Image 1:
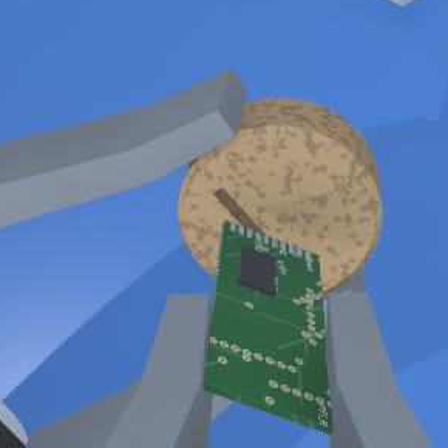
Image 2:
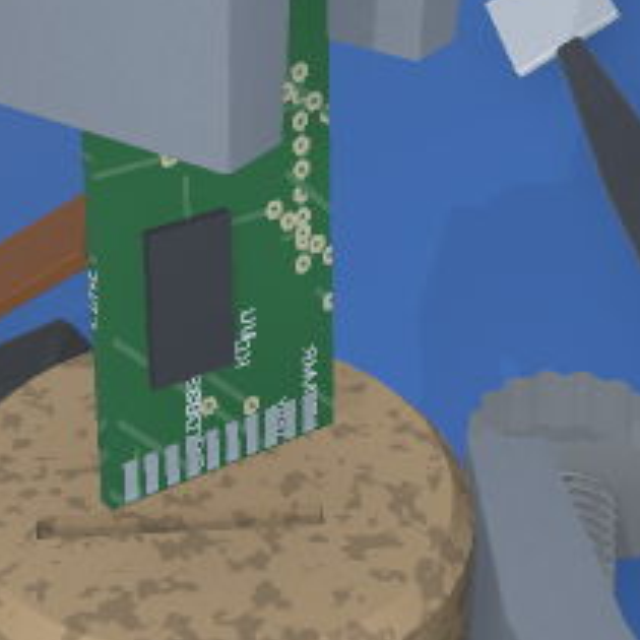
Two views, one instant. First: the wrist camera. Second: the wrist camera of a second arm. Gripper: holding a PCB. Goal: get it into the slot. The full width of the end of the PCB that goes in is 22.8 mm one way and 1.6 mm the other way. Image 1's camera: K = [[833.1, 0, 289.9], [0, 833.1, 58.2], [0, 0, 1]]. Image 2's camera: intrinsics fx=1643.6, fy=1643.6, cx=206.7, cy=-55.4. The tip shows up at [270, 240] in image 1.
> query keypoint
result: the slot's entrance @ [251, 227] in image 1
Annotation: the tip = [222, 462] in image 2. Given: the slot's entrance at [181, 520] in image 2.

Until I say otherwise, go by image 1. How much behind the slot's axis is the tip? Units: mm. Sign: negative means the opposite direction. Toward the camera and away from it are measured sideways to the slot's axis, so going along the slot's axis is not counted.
0.4
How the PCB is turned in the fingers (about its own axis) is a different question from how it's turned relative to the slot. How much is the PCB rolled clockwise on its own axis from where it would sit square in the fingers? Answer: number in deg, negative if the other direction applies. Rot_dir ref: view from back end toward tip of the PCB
23.2
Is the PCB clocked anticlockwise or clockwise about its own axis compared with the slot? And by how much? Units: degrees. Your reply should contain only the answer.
anticlockwise, 28.5 deg
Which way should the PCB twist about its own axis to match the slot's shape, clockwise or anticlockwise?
clockwise
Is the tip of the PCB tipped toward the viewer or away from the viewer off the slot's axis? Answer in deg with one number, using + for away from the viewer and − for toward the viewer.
5.7
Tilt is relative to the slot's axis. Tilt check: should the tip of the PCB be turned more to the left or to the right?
right
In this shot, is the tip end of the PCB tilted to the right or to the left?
It's tilted to the left.
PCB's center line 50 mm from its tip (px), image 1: [268, 389]
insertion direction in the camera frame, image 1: [0.05, -0.38, 0.93]
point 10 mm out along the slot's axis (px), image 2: [181, 420]
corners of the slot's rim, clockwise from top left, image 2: [37, 516], [320, 502], [325, 524], [37, 539]
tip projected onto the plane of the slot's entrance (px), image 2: [221, 494]
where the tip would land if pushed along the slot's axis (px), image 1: [271, 231]
